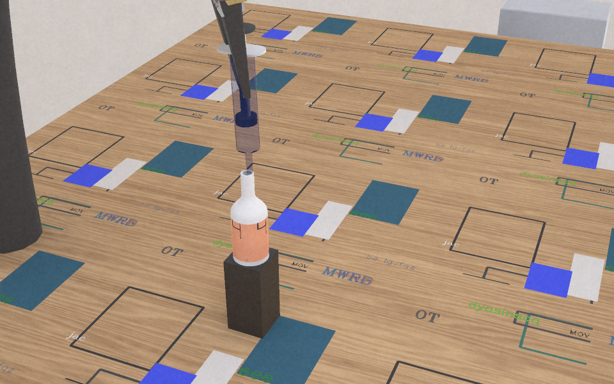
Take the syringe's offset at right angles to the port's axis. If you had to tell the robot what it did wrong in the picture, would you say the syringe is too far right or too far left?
I'd say it's too far right.
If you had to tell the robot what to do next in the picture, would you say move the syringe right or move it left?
I'd say move it left.
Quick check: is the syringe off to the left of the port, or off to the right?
It's off to the right.
